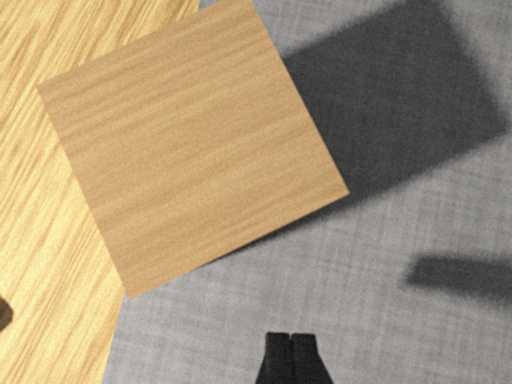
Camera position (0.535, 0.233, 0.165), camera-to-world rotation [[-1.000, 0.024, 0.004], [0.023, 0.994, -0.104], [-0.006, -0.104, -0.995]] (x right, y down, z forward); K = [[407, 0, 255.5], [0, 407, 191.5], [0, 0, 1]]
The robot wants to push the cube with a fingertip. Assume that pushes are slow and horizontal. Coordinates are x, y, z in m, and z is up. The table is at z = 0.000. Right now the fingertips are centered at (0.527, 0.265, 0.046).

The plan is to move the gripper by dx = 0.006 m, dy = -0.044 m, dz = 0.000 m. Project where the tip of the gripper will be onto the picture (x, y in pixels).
(263, 192)

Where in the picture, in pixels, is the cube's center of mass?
(205, 160)

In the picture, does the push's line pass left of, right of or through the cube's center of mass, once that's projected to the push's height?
Right of it

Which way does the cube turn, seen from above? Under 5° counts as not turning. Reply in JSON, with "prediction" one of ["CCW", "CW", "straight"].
{"prediction": "CCW"}
